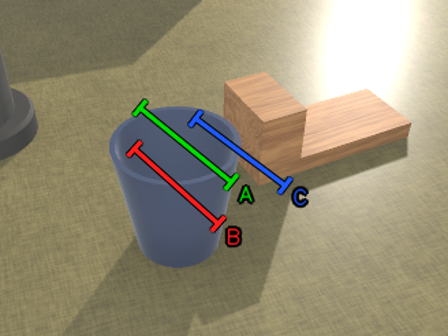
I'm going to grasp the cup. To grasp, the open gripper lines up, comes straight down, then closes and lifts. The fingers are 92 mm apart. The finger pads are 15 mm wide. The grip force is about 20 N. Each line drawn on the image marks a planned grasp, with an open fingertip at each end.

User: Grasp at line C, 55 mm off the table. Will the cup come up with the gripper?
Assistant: No
